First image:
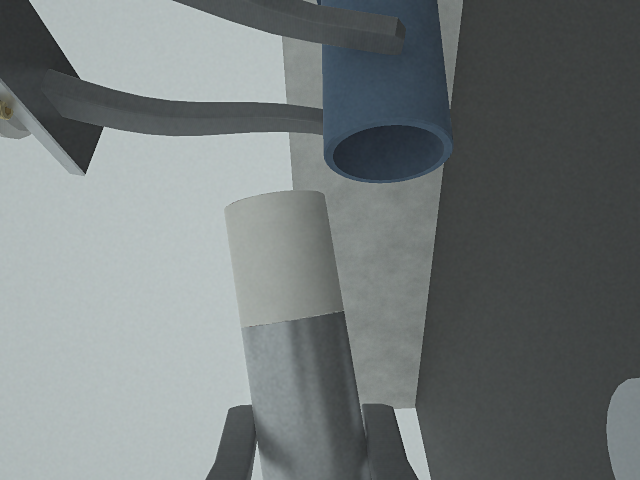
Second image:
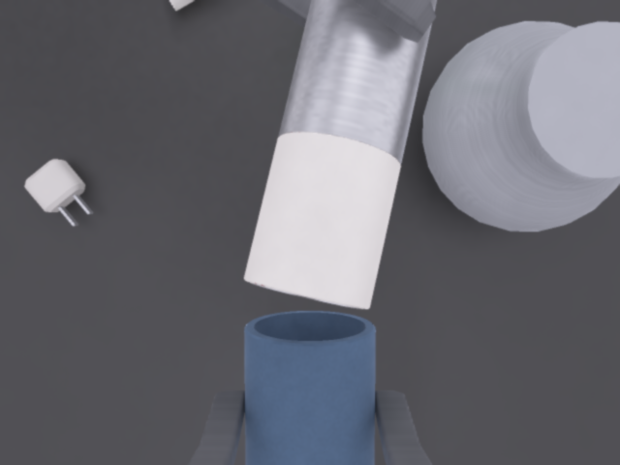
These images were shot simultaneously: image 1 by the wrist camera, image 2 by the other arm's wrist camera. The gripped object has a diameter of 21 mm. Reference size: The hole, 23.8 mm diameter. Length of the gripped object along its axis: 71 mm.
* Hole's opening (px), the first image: (387, 155)
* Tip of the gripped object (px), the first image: (274, 202)
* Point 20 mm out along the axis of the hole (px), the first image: (393, 242)
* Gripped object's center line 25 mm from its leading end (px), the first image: (293, 322)
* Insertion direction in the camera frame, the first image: [-0.01, -0.94, 0.34]
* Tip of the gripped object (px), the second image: (306, 295)
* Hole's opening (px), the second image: (310, 325)
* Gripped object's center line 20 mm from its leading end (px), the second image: (333, 178)
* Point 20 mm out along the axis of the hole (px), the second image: (310, 231)
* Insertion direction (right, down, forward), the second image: [0.00, 1.00, 0.07]
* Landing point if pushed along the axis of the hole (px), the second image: (306, 362)
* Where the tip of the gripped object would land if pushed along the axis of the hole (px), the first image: (275, 154)

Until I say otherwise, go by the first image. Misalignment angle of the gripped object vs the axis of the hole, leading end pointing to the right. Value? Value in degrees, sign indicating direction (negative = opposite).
-8.3

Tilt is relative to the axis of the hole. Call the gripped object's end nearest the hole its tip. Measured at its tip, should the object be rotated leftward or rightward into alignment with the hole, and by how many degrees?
Rightward, 8.3°

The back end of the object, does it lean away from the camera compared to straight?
Yes

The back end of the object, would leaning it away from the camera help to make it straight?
No

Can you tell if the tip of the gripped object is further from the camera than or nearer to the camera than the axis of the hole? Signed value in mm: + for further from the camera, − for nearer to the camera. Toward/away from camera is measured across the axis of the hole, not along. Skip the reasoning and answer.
-2

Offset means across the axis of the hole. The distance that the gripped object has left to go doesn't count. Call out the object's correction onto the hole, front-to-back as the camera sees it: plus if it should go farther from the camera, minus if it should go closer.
+2 mm

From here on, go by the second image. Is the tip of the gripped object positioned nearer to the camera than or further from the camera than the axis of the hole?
Nearer

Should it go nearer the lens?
No
